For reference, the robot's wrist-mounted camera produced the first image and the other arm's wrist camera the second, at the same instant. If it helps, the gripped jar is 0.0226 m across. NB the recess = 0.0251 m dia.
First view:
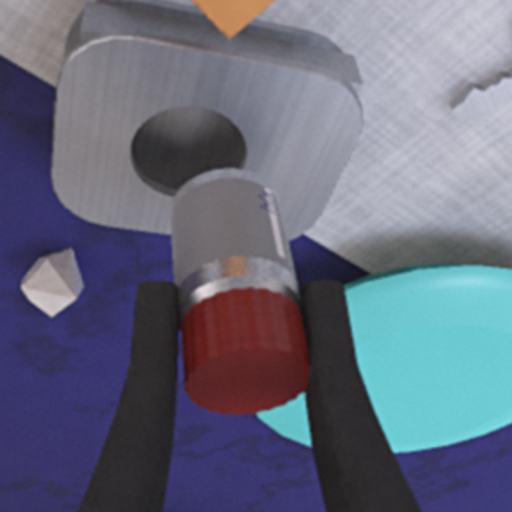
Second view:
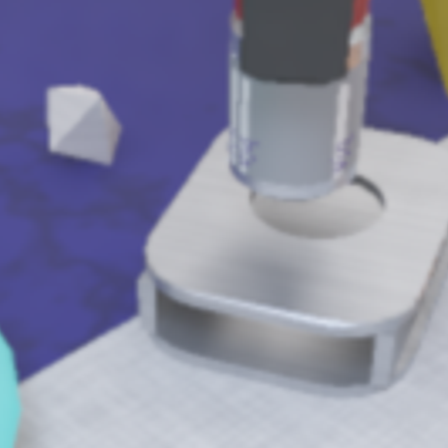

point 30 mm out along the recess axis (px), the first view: [190, 260]
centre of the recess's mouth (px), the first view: [188, 155]
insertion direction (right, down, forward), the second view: [0.02, 0.75, 0.66]
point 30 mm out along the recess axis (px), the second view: [328, 51]
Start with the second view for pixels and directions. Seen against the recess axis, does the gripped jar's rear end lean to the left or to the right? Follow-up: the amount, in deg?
0°
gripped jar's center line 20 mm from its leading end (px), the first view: [234, 277]
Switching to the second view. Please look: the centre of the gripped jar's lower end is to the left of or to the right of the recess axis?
left
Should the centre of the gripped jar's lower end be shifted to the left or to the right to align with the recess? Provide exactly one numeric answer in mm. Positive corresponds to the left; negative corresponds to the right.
-4.9
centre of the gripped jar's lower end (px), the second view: [292, 171]
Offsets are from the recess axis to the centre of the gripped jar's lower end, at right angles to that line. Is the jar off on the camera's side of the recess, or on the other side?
the camera's side
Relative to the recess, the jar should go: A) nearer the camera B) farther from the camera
B
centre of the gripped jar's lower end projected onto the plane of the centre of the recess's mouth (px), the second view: [289, 220]
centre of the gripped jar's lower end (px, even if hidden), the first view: [223, 204]
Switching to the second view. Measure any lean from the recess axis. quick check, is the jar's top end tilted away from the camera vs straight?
no
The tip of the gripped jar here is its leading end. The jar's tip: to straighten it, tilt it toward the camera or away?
Toward, by 3°.
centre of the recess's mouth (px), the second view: [317, 200]
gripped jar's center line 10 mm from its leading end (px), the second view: [294, 122]
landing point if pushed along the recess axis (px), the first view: [221, 171]
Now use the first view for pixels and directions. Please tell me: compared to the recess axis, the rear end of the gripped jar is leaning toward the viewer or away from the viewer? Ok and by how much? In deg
0°
